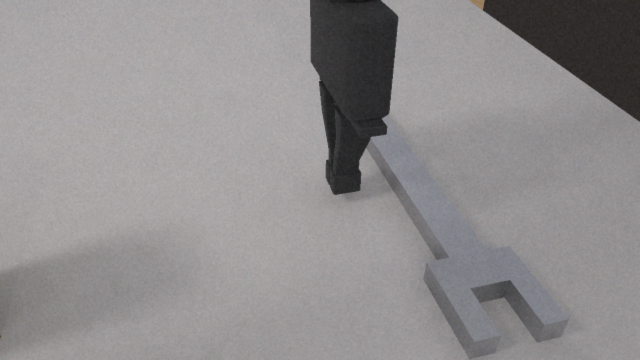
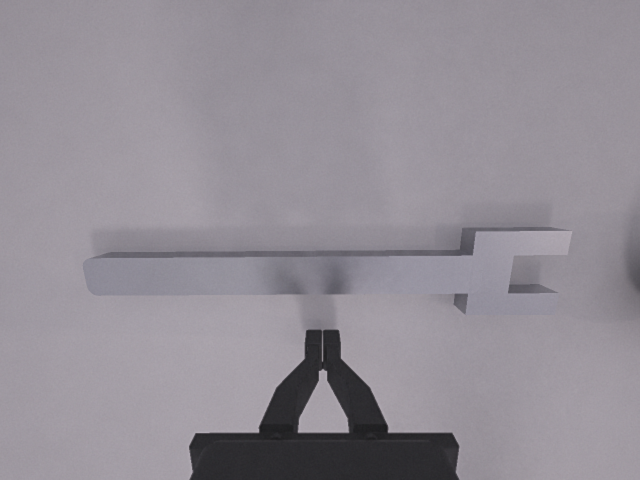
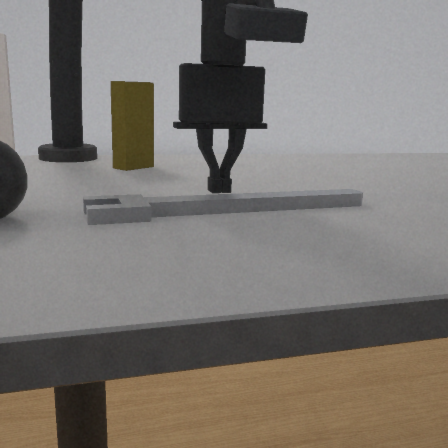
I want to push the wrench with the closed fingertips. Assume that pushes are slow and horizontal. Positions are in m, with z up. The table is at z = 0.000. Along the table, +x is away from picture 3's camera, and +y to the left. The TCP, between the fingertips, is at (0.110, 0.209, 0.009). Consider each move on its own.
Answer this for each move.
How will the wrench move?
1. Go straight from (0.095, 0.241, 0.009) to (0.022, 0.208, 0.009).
It slides, and turns counterclockwise by about 20° (seen from above).
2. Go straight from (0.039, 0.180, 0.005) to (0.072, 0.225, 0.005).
It slides along with almost no turn.
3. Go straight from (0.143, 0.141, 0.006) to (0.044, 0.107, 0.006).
It slides, and turns clockwise by about 25° (seen from above).
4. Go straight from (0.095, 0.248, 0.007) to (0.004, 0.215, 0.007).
It slides, and turns counterclockwise by about 25° (seen from above).
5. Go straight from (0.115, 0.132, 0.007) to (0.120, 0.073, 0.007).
It slides along with almost no turn.
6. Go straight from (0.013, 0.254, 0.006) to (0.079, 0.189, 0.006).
It slides along with almost no turn.
